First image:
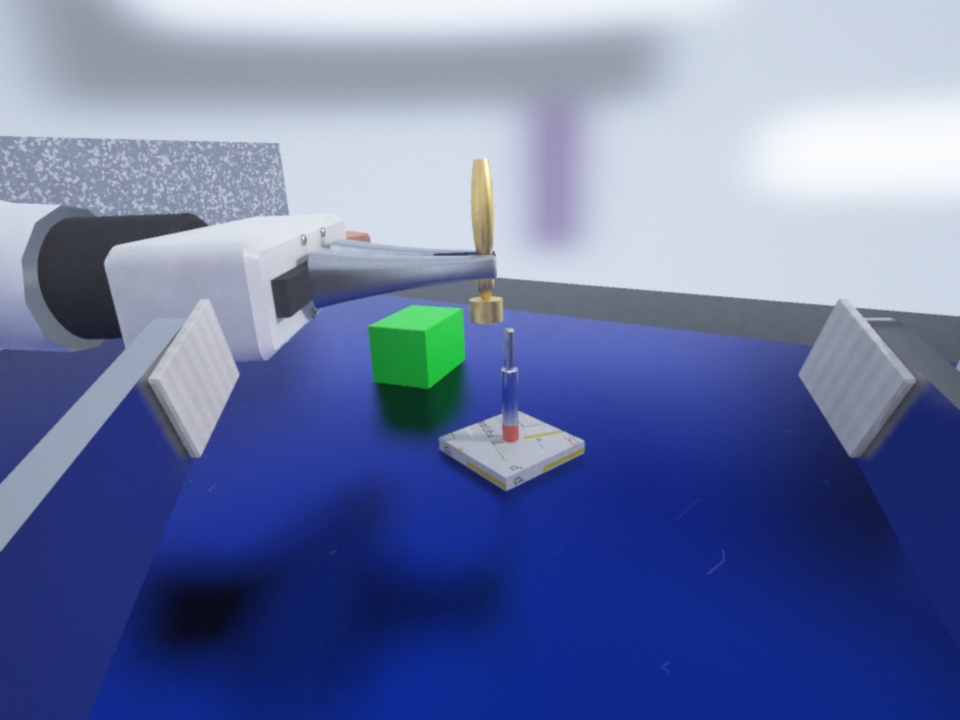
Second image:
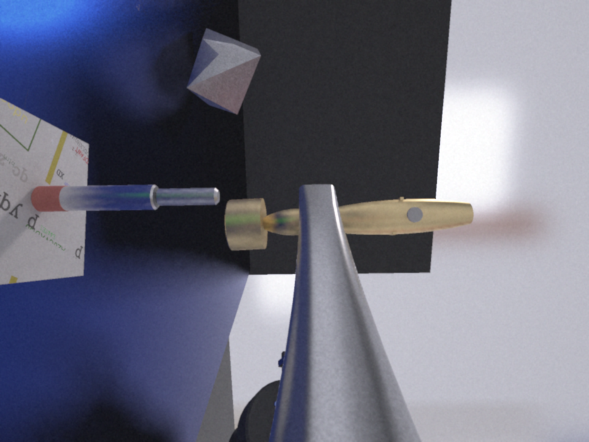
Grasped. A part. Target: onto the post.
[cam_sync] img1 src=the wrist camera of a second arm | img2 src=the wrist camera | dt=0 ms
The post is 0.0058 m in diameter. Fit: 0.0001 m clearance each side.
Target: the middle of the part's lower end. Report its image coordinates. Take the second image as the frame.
[230, 225]
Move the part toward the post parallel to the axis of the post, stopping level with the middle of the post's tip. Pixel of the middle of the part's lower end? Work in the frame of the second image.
[215, 225]
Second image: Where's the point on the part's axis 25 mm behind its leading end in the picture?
[307, 221]
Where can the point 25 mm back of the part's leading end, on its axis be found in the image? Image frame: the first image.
[484, 270]
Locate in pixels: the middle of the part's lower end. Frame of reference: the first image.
[486, 321]
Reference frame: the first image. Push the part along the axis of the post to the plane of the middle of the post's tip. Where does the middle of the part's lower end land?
[486, 330]
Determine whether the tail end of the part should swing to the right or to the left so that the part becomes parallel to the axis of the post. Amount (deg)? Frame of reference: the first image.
0°
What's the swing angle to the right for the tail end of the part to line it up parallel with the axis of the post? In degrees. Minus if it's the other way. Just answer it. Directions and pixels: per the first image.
0
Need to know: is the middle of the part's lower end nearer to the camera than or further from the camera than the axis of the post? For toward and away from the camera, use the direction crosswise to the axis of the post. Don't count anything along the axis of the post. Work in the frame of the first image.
nearer
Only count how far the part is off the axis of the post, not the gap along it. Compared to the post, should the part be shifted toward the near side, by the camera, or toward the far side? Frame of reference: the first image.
Toward the far side, 2.9 mm.
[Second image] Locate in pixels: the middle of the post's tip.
[218, 196]
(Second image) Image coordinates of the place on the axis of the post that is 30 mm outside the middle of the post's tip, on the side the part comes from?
[305, 195]
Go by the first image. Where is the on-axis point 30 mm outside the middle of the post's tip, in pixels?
[507, 269]
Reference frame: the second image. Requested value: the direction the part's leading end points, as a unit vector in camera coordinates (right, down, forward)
[-1.00, 0.05, 0.06]
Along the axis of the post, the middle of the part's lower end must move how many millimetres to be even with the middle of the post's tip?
5.1 mm
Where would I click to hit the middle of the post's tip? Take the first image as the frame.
[508, 328]
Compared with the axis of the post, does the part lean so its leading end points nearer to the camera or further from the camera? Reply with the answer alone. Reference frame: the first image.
nearer
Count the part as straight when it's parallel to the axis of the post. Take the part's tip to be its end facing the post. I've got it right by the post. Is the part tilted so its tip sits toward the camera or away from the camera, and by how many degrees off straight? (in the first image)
Tip toward the camera, 3°
